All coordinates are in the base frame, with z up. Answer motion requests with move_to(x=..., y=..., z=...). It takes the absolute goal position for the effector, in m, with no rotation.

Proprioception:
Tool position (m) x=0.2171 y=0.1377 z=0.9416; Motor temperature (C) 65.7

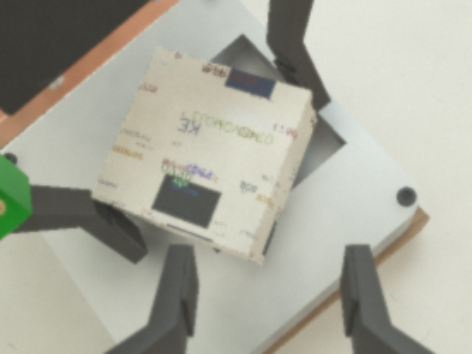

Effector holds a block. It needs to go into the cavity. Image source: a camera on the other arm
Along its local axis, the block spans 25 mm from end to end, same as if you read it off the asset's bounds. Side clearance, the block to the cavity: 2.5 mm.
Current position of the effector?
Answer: x=0.2171 y=0.1377 z=0.9416
